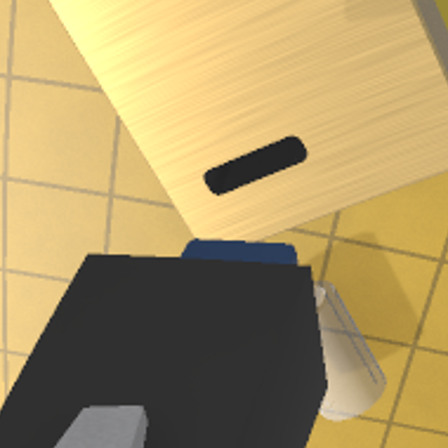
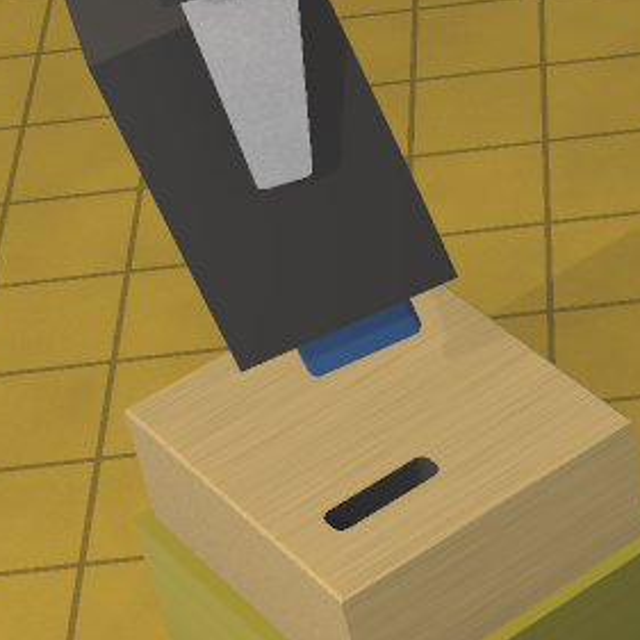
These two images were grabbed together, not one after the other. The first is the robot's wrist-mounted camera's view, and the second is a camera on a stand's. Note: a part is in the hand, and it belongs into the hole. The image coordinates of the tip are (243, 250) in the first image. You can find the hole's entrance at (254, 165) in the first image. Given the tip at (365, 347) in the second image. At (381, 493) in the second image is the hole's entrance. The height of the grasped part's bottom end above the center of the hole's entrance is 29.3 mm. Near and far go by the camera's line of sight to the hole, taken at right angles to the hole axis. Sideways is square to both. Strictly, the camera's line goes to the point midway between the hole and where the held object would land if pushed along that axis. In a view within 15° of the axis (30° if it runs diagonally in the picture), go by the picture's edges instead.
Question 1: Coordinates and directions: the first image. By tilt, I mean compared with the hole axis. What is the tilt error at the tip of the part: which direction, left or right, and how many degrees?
Right, 7°

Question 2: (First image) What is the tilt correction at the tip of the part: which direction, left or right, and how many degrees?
Left, 7°

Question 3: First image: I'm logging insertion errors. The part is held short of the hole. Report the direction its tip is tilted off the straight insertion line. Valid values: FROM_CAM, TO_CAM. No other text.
TO_CAM

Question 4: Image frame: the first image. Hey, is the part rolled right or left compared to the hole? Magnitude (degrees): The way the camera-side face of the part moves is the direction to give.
Right, 21 degrees

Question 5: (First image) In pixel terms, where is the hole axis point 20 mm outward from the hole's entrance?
(237, 220)

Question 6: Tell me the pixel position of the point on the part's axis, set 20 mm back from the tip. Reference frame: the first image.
(202, 334)

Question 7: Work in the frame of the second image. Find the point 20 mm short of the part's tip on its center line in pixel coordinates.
(322, 259)

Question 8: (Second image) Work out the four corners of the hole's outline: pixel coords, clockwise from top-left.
(319, 516), (422, 453), (444, 470), (339, 534)

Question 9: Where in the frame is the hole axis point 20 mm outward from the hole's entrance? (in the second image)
(359, 397)

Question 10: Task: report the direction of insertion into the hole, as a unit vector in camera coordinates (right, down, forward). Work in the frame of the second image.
[0.10, 0.77, 0.63]

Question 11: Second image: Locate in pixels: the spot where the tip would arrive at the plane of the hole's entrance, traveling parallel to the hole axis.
(397, 489)

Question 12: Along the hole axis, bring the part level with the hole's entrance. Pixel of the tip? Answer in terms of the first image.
(268, 166)
